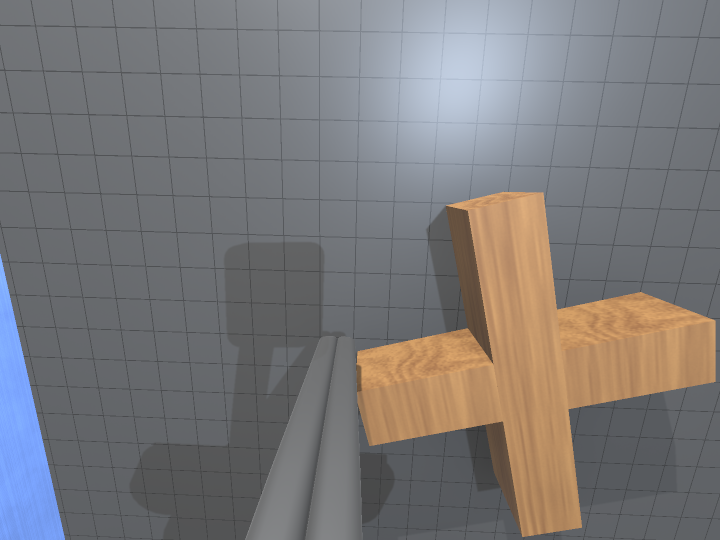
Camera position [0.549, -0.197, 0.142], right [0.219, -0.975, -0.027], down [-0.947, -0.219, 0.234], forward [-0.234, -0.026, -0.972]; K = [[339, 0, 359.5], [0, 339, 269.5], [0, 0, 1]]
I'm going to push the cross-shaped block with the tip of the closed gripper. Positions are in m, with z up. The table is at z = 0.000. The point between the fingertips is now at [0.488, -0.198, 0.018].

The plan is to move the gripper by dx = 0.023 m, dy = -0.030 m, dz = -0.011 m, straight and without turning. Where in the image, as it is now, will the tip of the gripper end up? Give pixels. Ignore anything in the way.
[422, 297]

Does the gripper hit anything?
No
